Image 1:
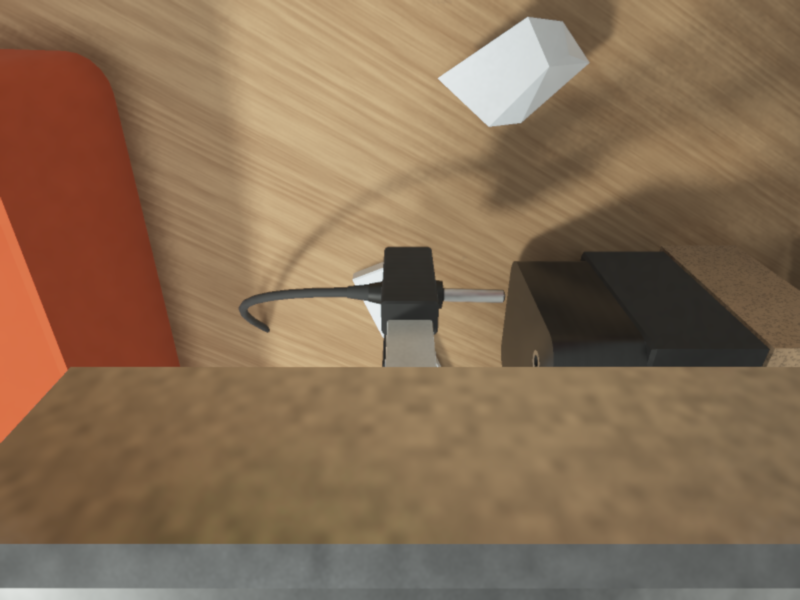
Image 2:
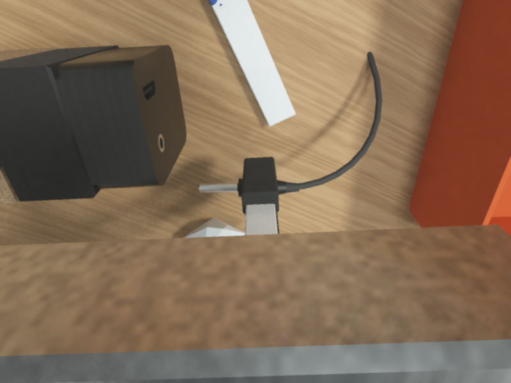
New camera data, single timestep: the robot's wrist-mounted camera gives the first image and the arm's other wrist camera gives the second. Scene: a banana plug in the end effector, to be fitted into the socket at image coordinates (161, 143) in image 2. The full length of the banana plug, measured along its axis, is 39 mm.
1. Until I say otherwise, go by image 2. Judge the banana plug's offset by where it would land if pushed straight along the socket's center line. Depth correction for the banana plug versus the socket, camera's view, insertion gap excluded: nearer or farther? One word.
nearer

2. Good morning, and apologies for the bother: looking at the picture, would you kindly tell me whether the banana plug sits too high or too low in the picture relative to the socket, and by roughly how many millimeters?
Too low, by 19.9 mm

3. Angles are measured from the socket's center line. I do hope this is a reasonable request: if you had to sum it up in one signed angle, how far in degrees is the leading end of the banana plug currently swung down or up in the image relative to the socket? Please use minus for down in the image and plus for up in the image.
+2°

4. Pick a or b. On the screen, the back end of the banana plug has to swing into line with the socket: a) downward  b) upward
b
